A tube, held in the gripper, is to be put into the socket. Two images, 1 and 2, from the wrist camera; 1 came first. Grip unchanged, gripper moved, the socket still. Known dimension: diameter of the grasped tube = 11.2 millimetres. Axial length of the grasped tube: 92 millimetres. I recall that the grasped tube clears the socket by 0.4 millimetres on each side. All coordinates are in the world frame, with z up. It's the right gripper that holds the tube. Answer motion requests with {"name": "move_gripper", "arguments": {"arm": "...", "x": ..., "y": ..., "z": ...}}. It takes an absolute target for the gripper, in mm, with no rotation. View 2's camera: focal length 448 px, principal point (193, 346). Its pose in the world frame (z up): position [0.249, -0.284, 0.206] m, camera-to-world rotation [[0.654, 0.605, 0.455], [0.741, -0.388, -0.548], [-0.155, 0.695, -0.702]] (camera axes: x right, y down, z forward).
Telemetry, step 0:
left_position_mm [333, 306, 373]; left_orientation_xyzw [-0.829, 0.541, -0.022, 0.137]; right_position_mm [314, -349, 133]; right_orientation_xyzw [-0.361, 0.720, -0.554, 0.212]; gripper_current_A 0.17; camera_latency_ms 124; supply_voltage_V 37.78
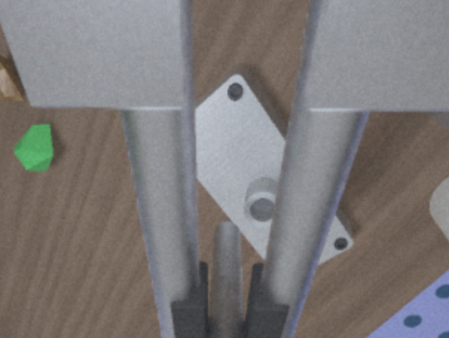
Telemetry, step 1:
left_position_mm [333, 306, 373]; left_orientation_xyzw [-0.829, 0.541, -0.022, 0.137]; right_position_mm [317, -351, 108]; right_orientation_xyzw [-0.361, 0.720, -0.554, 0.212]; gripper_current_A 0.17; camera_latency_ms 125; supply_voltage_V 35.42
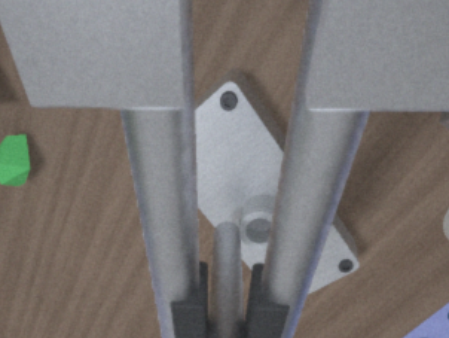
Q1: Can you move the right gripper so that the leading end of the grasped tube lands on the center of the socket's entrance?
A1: {"name": "move_gripper", "arguments": {"arm": "right", "x": 325, "y": -340, "z": 106}}
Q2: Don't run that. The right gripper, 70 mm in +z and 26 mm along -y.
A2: {"name": "move_gripper", "arguments": {"arm": "right", "x": 317, "y": -377, "z": 178}}
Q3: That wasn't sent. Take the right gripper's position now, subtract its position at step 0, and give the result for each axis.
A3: [3, -2, -25]
